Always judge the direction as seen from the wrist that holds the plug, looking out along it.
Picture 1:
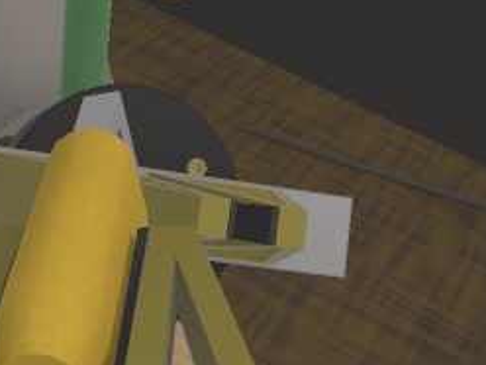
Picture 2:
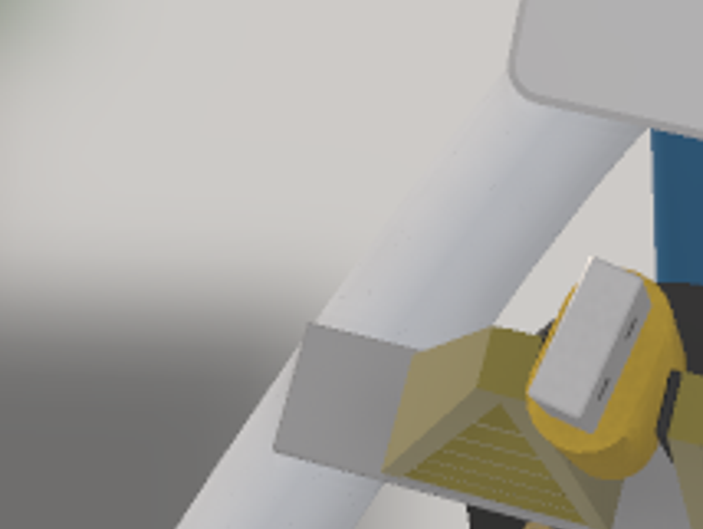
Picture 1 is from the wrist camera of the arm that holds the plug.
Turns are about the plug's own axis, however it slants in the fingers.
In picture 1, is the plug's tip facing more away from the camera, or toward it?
Away

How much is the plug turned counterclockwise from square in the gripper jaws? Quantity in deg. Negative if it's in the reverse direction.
11
